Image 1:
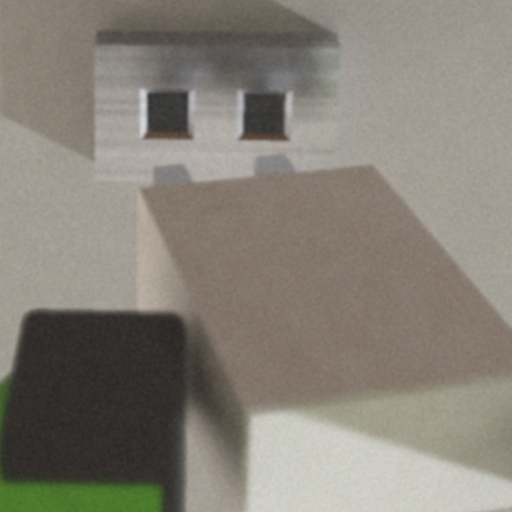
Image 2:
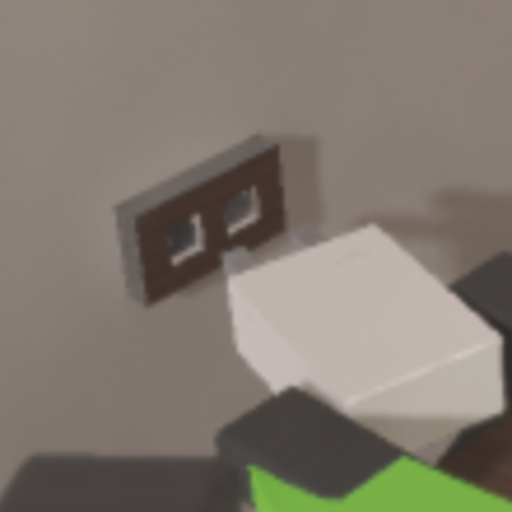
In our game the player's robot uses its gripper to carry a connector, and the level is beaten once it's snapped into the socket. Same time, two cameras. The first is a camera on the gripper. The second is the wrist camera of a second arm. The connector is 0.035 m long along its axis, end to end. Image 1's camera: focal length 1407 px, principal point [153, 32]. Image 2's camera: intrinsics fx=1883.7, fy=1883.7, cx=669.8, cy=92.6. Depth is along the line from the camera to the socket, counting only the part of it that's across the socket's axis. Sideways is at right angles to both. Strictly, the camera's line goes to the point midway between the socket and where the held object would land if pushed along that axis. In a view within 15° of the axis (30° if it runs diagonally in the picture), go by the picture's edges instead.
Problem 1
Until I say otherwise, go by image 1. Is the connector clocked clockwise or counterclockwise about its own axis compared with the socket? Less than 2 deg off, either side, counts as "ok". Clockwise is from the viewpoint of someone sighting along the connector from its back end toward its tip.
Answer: ok
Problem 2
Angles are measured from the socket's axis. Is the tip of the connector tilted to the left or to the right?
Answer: The tip is tilted to the left.
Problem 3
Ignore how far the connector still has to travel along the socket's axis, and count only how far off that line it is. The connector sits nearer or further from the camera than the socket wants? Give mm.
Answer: Further, 1 mm.
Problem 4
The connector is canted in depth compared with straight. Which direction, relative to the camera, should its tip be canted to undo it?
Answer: Away from the camera
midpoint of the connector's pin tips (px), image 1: [218, 174]
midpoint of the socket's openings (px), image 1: [215, 115]
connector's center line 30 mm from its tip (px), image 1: [360, 405]
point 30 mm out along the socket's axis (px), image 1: [225, 297]
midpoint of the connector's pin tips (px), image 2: [266, 247]
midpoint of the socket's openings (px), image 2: [214, 224]
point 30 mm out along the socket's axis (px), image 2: [400, 330]
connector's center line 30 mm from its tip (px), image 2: [402, 381]
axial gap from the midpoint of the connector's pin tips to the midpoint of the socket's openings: 9 mm
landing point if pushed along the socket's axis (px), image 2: [212, 216]
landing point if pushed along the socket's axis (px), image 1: [216, 127]
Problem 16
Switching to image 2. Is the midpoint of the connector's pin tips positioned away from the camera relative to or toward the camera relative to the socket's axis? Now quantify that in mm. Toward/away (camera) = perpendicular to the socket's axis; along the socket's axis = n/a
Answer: toward, 1 mm
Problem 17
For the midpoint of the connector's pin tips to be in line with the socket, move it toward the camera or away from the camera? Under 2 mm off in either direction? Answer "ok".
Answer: ok
